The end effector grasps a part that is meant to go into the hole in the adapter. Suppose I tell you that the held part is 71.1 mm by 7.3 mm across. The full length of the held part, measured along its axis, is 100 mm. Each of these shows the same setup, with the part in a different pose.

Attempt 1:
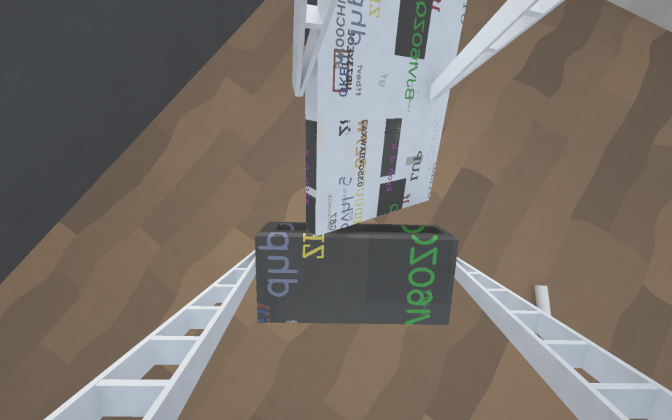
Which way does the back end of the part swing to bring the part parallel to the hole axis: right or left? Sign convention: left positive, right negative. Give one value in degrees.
+2

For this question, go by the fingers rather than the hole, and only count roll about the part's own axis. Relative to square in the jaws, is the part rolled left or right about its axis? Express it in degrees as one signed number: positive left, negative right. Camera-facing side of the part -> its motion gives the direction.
-12

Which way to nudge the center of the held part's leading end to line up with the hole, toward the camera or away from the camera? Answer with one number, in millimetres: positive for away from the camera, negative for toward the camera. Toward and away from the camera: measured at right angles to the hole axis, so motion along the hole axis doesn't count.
-2

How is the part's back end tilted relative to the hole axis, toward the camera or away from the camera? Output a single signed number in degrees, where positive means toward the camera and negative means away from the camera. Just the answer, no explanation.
+13
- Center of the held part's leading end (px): (375, 213)

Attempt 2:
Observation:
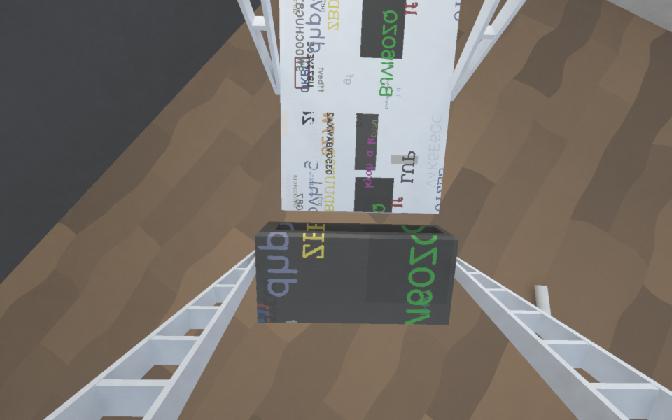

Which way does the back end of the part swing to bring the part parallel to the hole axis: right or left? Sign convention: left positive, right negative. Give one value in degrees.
0

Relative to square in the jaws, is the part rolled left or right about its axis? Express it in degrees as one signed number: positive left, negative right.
0

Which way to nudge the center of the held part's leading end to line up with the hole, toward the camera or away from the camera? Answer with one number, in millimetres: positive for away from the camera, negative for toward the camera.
0

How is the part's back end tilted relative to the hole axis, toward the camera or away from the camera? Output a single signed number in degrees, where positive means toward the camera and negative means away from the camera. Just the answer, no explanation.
0
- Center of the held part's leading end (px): (359, 211)

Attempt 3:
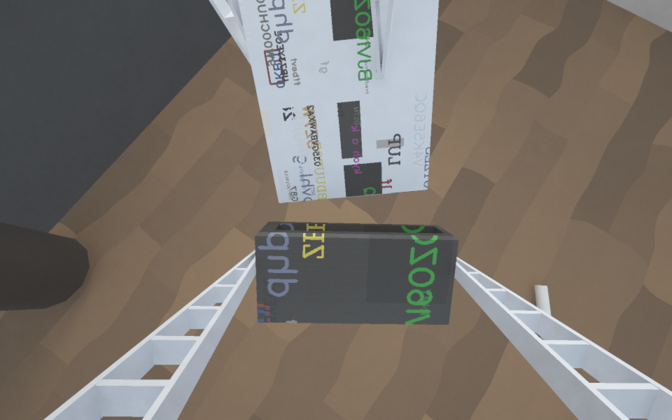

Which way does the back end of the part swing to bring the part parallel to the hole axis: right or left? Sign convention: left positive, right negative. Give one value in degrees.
-6

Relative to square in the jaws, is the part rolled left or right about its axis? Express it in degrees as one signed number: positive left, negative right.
-20

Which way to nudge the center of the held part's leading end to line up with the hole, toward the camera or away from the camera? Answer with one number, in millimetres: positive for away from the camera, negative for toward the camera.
-8

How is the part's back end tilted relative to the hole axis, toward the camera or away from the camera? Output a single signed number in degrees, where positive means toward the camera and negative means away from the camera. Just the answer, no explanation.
+15
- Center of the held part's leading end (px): (352, 194)

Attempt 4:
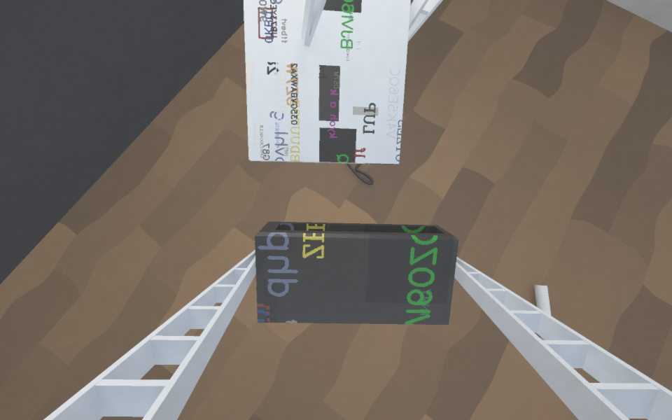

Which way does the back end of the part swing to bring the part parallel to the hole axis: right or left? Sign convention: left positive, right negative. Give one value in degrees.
0

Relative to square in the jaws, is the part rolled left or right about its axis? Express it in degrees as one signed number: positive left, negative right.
+26

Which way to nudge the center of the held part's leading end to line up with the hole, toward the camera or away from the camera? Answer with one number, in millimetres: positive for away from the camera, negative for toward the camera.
-10

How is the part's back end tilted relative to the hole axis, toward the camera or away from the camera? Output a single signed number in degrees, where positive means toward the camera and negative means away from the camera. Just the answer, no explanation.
0
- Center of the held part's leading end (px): (325, 162)

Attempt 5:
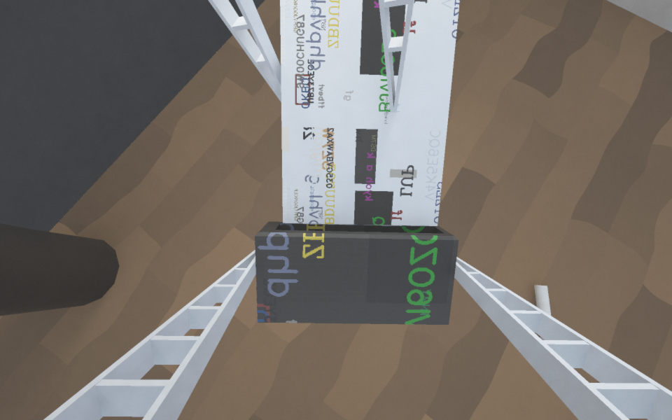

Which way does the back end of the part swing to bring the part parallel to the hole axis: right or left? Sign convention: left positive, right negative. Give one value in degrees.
0

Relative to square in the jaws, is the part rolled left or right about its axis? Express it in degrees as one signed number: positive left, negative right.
-21

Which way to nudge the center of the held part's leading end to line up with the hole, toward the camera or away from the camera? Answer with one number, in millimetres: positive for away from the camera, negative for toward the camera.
-1

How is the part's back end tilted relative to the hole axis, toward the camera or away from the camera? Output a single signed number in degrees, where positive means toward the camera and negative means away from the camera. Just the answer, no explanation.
0
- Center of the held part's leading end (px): (359, 223)

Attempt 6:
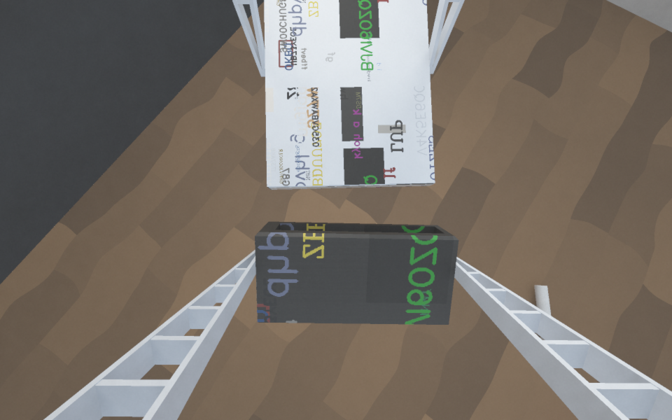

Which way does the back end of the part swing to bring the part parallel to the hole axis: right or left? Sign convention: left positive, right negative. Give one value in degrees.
-4

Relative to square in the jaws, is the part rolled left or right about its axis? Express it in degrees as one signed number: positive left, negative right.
-1

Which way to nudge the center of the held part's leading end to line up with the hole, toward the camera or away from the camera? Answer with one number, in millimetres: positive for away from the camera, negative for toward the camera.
+6

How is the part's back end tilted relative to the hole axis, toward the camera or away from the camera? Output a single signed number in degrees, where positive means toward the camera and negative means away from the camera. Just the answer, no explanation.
-14
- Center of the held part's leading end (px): (351, 186)

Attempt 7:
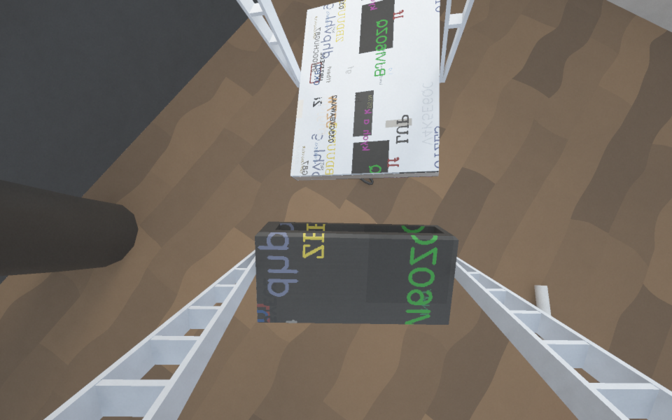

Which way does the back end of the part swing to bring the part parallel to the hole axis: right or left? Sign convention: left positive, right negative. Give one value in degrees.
+1

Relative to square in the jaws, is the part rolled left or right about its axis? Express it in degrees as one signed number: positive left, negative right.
+1

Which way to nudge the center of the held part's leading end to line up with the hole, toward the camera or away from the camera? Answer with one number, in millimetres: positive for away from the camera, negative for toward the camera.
-7

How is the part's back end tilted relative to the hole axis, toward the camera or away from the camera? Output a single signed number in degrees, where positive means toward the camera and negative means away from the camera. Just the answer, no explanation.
-21
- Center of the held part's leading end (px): (359, 176)

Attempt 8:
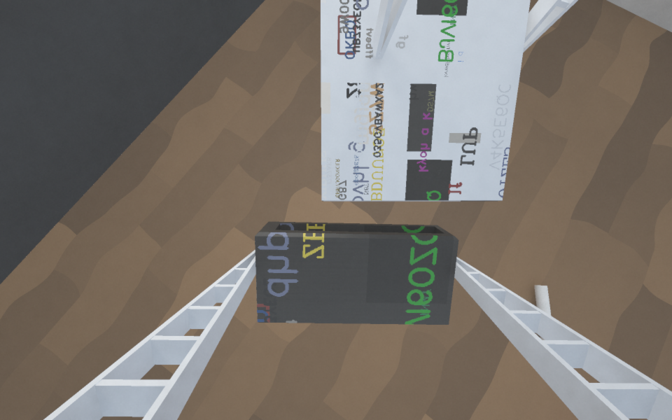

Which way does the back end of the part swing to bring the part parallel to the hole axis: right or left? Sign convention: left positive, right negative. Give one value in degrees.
-1

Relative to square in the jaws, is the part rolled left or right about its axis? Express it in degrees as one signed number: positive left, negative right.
+17

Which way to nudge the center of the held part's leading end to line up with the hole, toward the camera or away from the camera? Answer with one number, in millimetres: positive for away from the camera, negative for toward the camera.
+12

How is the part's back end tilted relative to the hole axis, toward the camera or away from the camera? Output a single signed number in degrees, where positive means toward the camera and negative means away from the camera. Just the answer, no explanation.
+2
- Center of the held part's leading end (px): (410, 199)
